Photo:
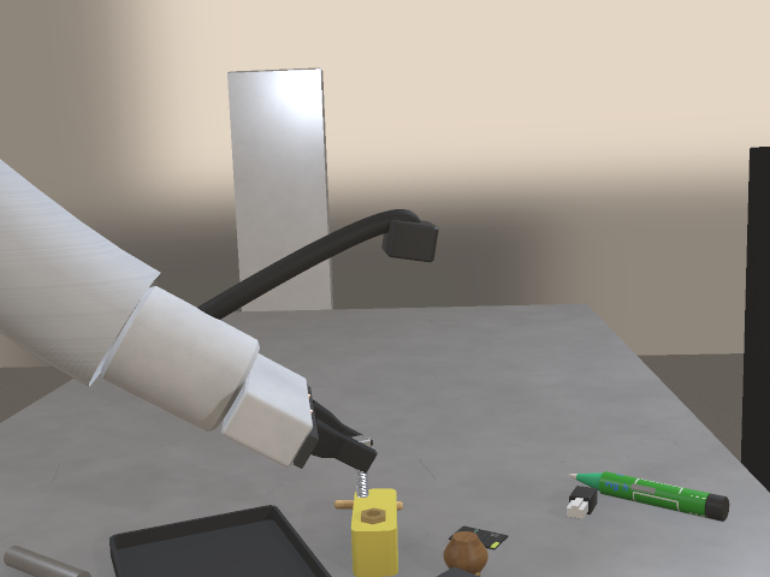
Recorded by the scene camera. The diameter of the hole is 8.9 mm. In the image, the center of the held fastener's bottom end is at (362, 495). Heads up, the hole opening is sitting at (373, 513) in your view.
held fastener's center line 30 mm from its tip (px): (360, 449)
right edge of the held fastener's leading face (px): (368, 495)
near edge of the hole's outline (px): (373, 516)
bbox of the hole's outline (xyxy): [366, 510, 380, 516]
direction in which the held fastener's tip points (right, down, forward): [0.04, 0.99, 0.13]
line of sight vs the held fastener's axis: 69.1°
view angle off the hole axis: 66.9°
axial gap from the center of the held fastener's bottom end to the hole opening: 0.9 cm
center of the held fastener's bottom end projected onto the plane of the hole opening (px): (363, 509)
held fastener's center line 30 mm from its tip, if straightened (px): (360, 450)

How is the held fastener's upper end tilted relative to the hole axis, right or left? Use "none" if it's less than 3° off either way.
none

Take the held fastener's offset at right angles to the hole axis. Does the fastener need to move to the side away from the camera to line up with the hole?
No
